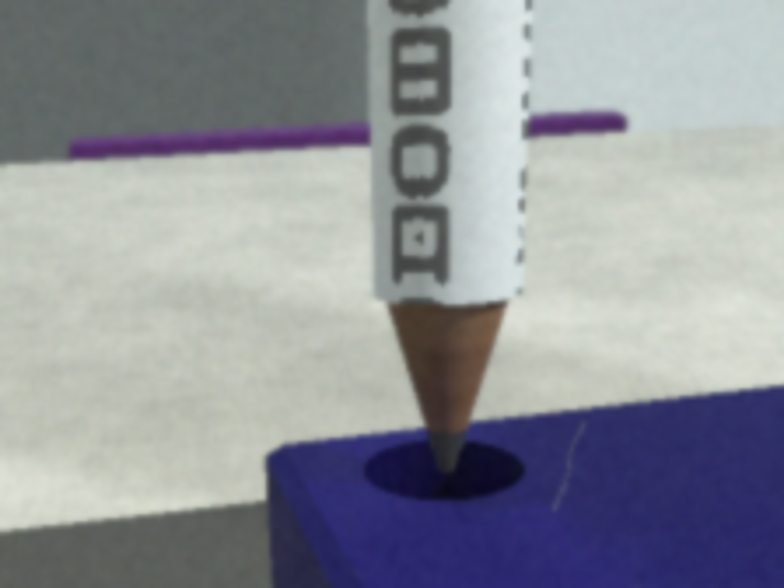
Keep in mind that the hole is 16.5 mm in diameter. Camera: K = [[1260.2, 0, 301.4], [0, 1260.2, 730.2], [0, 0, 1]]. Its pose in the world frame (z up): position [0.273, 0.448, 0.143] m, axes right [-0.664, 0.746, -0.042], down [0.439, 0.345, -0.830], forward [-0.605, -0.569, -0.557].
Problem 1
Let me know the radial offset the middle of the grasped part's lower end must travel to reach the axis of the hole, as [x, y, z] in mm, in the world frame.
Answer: [-3.2, -2.7, 0.0]

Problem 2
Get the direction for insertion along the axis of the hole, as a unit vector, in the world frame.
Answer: [0.00, 0.00, -1.00]

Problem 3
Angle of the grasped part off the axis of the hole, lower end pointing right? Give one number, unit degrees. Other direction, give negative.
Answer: 1

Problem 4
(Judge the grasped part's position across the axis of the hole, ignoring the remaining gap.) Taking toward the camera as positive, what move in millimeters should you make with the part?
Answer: -4.2 mm

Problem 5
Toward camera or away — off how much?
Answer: 4.2 mm toward the camera.

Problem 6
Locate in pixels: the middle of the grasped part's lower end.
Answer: [446, 469]

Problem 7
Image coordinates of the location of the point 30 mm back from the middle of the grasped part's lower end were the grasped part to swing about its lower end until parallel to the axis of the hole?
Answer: [453, 138]

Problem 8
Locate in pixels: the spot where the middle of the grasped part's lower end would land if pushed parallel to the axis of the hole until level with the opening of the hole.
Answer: [445, 484]

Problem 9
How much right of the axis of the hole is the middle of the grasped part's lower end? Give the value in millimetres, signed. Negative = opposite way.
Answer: 0.3

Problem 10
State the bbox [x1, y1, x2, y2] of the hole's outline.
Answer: [363, 439, 524, 501]

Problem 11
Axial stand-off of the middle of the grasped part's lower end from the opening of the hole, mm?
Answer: 1.6 mm

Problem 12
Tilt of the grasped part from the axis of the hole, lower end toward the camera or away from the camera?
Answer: Toward

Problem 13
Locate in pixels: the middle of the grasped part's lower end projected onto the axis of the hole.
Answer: [443, 453]

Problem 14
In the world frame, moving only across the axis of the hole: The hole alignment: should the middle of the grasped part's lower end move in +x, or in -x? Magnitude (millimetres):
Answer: -x, 3.2 mm

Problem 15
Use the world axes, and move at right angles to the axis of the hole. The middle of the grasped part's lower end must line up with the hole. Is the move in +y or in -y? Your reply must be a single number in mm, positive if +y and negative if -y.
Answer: -2.7

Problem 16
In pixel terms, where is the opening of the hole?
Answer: [443, 468]

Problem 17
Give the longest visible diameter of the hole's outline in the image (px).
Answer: 161 px

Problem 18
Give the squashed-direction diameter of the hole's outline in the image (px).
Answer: 62 px

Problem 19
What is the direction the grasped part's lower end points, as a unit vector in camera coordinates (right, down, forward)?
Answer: [0.04, 0.89, 0.45]
